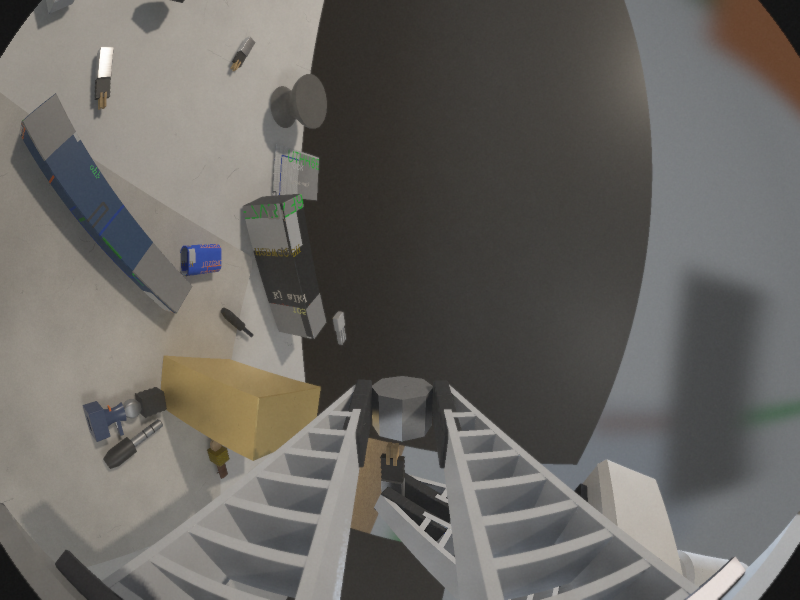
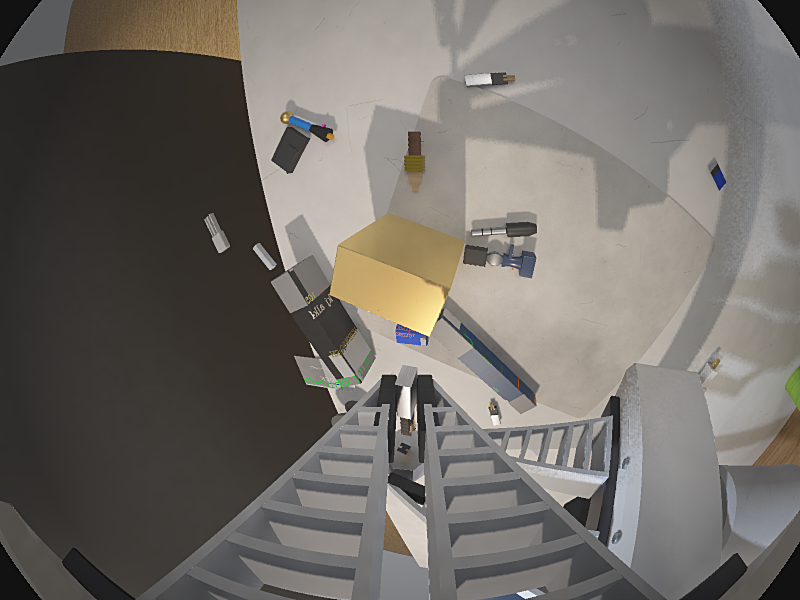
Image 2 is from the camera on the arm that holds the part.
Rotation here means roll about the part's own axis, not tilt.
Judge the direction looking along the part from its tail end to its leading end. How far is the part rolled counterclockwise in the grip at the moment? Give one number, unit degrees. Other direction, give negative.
-16
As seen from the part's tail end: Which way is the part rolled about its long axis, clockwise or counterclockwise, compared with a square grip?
Clockwise
